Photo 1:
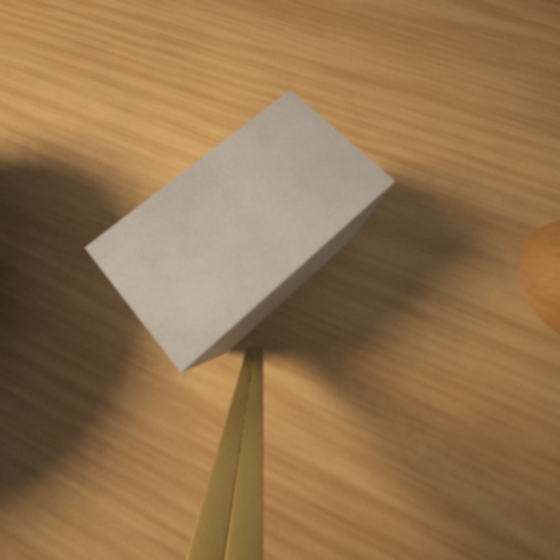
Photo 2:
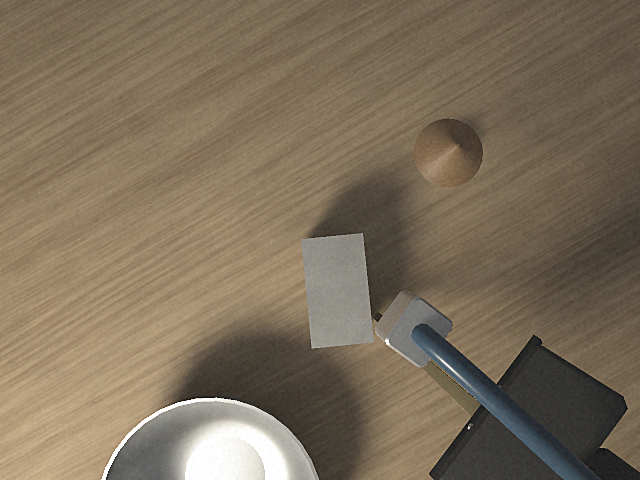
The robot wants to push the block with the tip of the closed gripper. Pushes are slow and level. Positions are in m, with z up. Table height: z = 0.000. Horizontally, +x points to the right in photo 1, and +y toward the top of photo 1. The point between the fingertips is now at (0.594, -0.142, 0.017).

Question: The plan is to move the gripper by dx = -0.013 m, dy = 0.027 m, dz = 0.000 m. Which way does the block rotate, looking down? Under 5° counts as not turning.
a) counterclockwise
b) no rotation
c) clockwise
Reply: c

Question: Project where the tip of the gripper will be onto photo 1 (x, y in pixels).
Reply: (229, 293)

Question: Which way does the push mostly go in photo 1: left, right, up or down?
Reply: up

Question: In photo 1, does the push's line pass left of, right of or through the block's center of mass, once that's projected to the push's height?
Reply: Left of it
